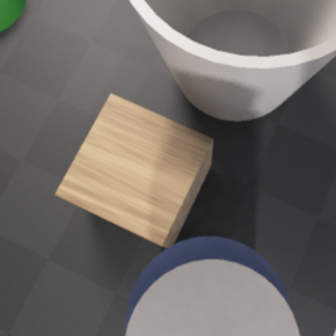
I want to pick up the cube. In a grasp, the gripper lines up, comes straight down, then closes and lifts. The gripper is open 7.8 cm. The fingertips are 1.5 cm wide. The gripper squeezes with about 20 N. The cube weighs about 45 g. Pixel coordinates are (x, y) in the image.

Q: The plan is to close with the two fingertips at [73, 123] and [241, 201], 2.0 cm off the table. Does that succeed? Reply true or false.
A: true
